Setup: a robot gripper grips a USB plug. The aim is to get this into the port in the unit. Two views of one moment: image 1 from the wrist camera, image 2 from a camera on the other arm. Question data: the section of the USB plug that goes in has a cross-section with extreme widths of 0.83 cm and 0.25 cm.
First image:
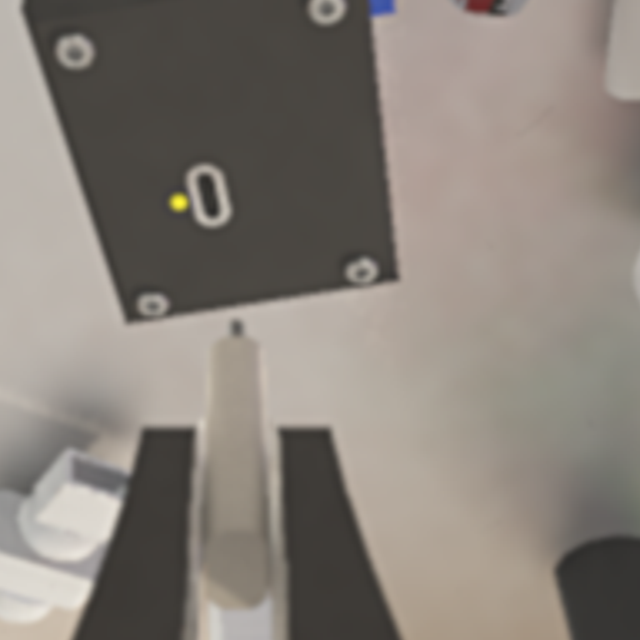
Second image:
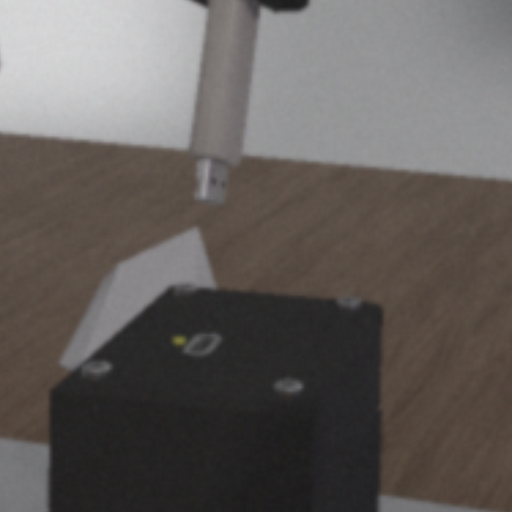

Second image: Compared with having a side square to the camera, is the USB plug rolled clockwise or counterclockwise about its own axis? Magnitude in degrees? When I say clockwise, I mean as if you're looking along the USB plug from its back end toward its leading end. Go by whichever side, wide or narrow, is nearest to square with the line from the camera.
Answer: Clockwise, 25 degrees
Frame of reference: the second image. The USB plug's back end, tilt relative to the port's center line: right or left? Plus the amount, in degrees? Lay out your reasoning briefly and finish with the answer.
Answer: Leading end at (209,202)
30 mm back along its center line: (232,26)
If it were straight, that would be at (213,23)
The difference has a component of 18.9 px right
At about 6.03 px/mm, that's 18.9 / 6.03 = 3.1 mm
Its back end leans asin(3.1 / 30) = 6° that way, so its leading end points left
Answer: Right, 6 degrees
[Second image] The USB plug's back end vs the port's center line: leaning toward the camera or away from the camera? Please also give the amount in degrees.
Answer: Away, 18 degrees
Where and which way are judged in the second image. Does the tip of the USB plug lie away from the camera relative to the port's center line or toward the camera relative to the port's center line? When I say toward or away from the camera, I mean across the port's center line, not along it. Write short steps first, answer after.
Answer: The second image: leading end at (209,202), port at (202,344)
The first image: leading end at (236,347), port at (208,196)
Let g be the gap along the axis, d the offset away from the second image's camera, and s the offset to the right in the second image
s ≈ 0.5 mm
In the second image it looks 22.7 mm out along the axis: 0.95 g + 0.33 d = 22.7
In the first image it looks 19.4 mm out along the axis: 0.63 g - 0.7 d - 0.33 s = 19.4
Solving: g = 25.6 mm, d = -4.9 mm
Answer: Toward
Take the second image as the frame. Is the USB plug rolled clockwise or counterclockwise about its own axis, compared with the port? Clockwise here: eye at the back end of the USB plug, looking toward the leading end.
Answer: Clockwise
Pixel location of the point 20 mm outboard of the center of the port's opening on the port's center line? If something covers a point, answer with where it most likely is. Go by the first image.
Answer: (214,294)
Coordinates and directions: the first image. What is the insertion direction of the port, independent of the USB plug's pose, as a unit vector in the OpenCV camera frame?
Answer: [-0.05, -0.77, 0.64]
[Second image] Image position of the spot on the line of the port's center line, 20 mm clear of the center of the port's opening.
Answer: (205,229)
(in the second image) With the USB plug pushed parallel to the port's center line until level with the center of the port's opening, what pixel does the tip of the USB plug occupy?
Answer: (205,353)
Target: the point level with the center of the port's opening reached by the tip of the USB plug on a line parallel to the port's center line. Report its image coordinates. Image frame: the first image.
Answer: (227,218)
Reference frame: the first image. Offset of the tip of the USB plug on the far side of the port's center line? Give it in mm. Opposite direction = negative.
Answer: 4.2
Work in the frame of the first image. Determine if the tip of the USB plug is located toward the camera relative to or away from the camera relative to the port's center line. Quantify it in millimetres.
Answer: Away, 4.2 mm
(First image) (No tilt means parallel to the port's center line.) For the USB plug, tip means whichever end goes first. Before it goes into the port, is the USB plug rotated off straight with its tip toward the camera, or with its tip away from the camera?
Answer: It's rotated with its tip away from the camera.
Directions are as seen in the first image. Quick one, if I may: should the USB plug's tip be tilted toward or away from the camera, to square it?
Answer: Toward
